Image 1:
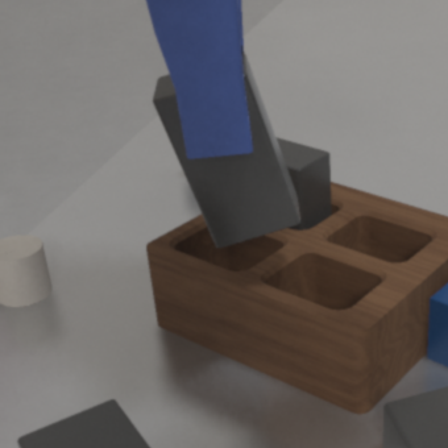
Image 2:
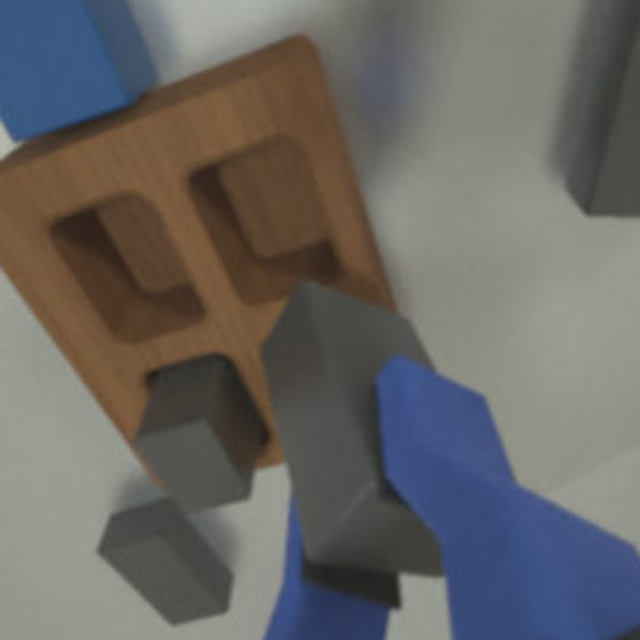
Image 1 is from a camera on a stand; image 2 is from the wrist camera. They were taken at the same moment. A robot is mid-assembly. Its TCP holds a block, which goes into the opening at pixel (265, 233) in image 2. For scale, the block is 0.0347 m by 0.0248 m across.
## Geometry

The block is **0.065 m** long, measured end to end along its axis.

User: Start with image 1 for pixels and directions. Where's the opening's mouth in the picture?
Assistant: [324, 276]
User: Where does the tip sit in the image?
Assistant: [258, 221]
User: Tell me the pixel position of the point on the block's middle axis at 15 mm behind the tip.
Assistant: [246, 191]
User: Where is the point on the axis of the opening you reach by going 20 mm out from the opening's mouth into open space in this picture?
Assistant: [322, 235]
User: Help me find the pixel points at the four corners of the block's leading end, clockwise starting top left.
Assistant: [219, 219], [296, 196], [299, 224], [218, 248]
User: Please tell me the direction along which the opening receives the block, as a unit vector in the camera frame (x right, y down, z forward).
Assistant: [-0.03, 0.88, 0.48]
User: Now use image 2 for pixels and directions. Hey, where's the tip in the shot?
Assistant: [335, 336]
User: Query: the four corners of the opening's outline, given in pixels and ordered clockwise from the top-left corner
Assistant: [177, 177], [293, 136], [345, 283], [243, 314]
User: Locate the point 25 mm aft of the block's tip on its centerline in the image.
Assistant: [359, 399]
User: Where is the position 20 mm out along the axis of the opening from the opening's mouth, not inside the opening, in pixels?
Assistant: [258, 265]
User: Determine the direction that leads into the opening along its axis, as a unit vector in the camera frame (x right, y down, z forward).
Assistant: [0.01, -0.65, 0.76]
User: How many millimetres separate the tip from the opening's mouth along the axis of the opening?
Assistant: 25.4 mm
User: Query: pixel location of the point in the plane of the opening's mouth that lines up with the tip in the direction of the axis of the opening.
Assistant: [336, 290]
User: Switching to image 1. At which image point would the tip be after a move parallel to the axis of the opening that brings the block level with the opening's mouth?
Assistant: [262, 274]
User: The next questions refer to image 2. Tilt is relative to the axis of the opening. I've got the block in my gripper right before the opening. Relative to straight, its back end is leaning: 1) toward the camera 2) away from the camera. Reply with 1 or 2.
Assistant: 2
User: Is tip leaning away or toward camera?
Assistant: toward
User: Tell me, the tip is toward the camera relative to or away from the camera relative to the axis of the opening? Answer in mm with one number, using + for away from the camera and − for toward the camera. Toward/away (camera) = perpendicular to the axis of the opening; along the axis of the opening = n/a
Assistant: 14.2
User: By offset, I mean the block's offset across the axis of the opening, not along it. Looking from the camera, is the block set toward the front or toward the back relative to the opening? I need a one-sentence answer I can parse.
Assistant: It is set toward the back.
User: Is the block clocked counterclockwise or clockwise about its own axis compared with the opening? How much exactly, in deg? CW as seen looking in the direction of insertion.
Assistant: counterclockwise, 42°
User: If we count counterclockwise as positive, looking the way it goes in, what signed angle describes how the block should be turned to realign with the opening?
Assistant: -42°
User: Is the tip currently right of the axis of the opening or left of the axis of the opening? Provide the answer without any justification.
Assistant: right
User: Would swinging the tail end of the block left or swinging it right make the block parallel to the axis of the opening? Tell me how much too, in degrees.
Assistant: left, 14°
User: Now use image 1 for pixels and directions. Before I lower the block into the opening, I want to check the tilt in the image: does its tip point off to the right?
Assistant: Yes
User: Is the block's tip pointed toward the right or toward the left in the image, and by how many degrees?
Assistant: Toward the right, 15°
